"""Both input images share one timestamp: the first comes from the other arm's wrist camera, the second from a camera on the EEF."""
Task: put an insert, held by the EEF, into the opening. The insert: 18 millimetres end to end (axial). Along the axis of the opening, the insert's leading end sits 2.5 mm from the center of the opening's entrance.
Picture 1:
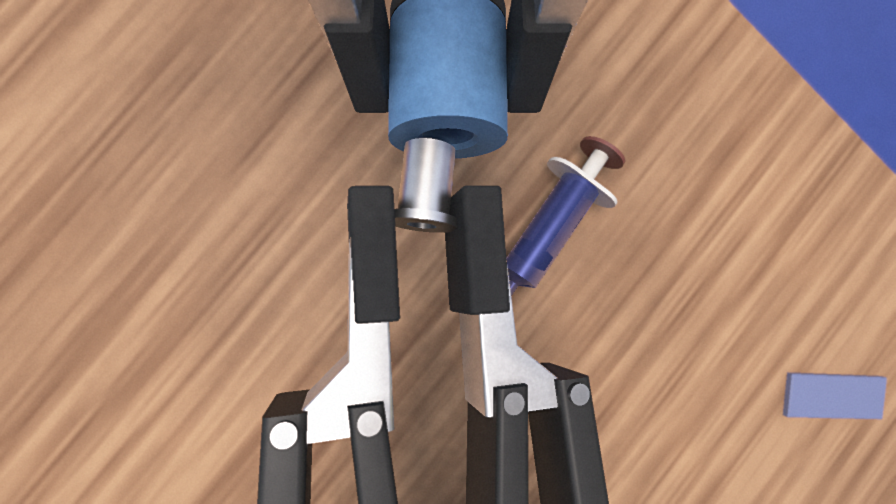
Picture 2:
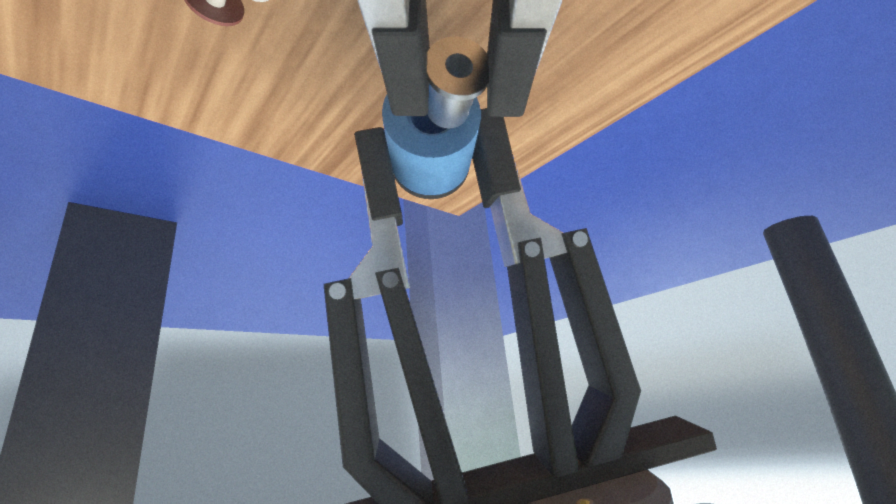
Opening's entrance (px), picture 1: (448,140)
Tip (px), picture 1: (430,148)
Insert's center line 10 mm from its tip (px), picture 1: (425,190)
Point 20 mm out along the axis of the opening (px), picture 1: (448,223)
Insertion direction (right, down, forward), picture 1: [0.00, -1.00, 0.10]
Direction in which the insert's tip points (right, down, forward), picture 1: [0.10, -0.99, 0.13]
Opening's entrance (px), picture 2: (431,112)
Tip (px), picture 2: (447,108)
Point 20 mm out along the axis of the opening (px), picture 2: (432,65)
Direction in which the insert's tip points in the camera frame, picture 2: [-0.15, 0.24, 0.96]
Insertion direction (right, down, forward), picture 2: [-0.05, 0.25, 0.97]
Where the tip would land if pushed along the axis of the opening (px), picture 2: (446,113)
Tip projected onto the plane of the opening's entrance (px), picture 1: (430,138)
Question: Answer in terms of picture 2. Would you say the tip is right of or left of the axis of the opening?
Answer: Right
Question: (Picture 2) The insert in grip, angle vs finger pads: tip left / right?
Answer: Left
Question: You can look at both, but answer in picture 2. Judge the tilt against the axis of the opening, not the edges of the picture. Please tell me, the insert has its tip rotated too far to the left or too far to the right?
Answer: Too far to the left.
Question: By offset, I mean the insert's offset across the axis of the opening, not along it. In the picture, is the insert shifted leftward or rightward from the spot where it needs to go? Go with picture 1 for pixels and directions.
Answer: It's shifted leftward.
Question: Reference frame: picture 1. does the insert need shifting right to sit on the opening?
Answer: yes
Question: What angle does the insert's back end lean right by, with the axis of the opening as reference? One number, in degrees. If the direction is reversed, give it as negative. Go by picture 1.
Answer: -6
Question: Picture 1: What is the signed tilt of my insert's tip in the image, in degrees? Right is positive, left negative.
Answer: 6°
